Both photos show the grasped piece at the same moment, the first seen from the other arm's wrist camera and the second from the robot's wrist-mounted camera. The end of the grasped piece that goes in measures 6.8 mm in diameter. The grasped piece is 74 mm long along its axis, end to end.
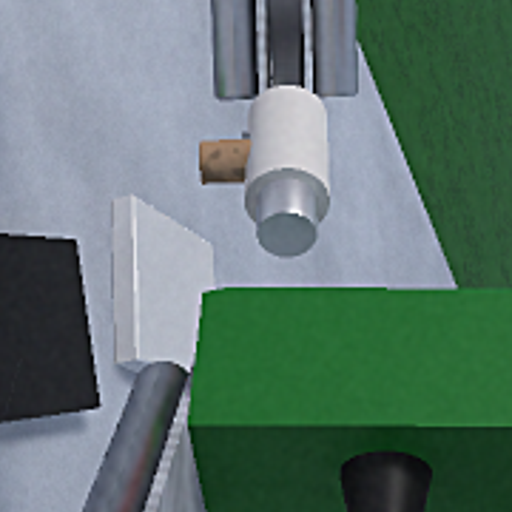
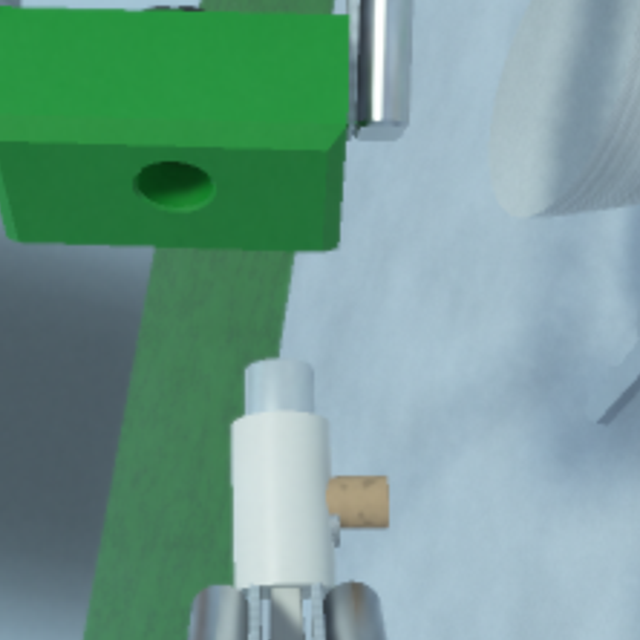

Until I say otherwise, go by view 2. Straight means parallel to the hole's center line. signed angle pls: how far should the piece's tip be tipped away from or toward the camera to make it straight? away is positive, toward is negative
+11.7°
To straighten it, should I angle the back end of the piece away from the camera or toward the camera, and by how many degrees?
Toward the camera, 11.7 degrees
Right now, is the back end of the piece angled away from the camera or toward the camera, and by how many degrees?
Away from the camera, 11.7 degrees
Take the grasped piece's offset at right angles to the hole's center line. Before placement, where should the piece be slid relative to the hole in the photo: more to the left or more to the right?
It should be slid more to the left.
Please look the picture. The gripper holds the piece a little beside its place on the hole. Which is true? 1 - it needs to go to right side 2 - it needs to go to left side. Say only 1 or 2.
2
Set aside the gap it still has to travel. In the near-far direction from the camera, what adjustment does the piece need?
Move it nearer the camera.
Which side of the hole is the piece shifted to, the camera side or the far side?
The far side, 6.1 mm.
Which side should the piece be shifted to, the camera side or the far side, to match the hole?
The camera side, 6.1 mm.
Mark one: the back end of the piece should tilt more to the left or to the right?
left
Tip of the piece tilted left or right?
Left
